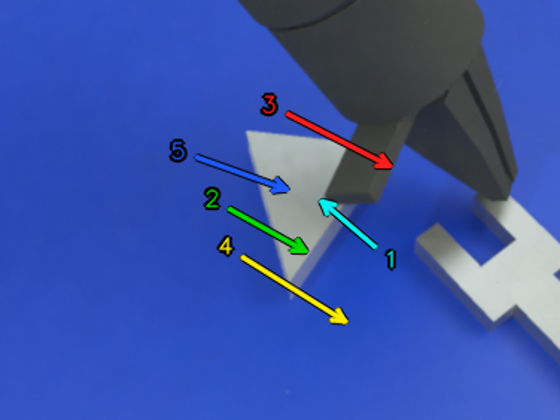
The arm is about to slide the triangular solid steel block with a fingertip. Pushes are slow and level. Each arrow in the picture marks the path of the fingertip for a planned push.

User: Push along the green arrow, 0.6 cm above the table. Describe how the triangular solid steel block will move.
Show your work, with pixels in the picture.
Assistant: The push goes from (229, 209) to (305, 250).
In the picture, it goes mostly right.
The center of mass is at (307, 193).
The push's line passes below the center of mass.
Pushing right, below the center of mass, turns it counterclockwise.
Answer: It slides, and turns counterclockwise by about 25° (seen from above).
